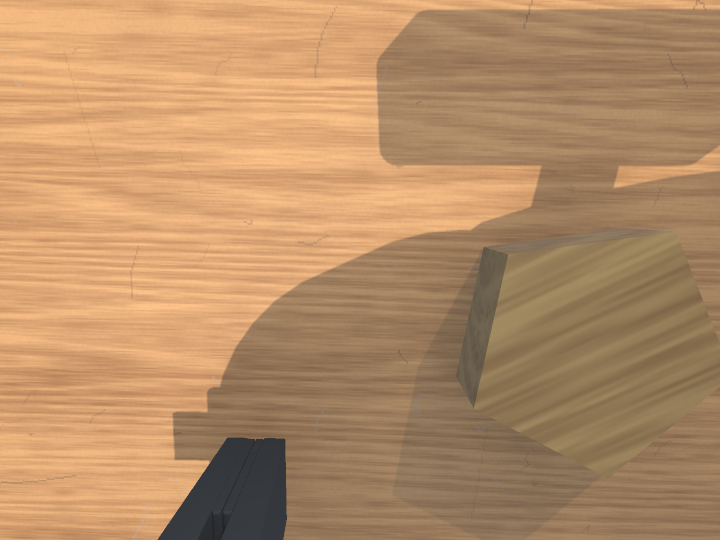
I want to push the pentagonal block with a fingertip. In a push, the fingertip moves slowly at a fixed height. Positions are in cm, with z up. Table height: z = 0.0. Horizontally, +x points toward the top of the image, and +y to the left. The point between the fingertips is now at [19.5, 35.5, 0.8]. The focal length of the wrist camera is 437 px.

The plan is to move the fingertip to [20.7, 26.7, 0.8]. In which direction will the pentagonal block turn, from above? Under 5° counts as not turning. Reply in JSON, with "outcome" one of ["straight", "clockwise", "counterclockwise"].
{"outcome": "counterclockwise"}

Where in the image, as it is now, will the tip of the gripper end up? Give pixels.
[608, 436]
